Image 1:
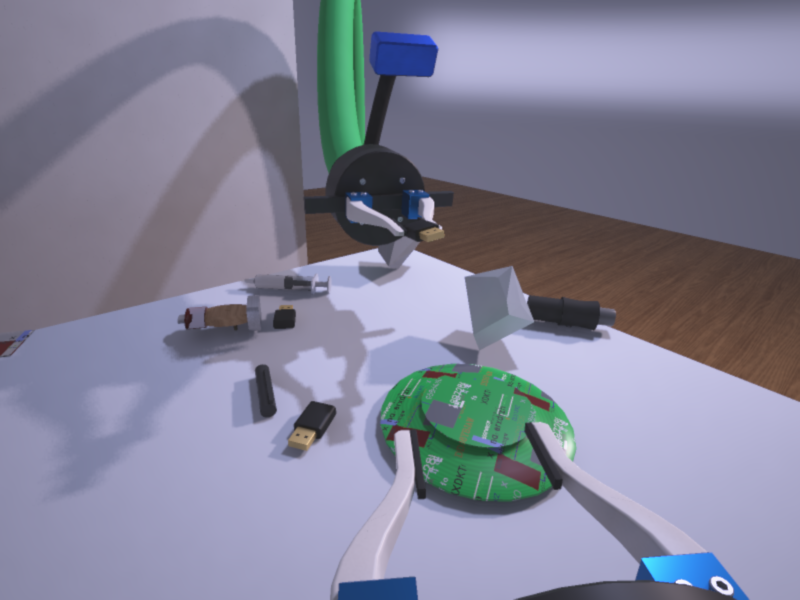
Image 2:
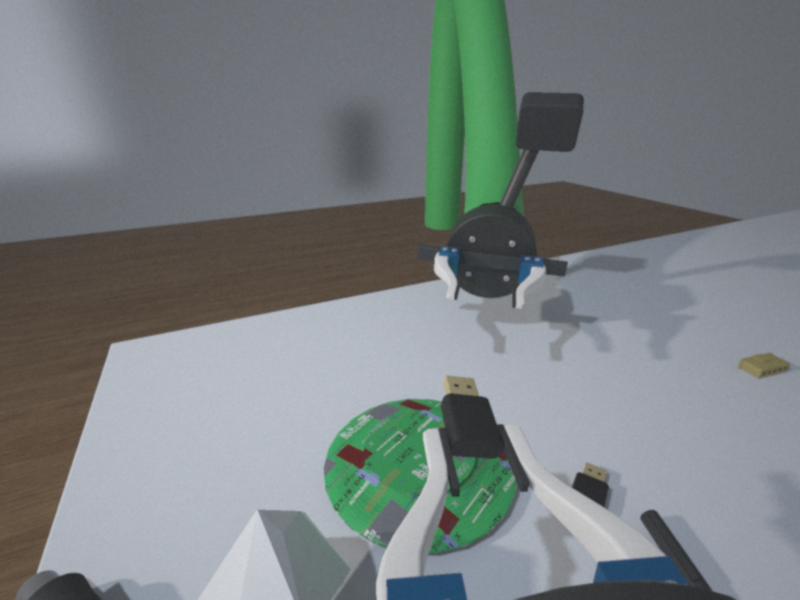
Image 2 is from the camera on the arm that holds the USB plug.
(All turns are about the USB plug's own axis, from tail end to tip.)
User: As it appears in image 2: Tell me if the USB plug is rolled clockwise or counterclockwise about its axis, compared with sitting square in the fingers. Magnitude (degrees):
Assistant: 12.2° clockwise
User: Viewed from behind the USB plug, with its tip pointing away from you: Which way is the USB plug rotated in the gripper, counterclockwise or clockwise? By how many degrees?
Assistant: 12.2° clockwise
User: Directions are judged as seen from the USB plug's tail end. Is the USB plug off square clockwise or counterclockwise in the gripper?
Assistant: Clockwise
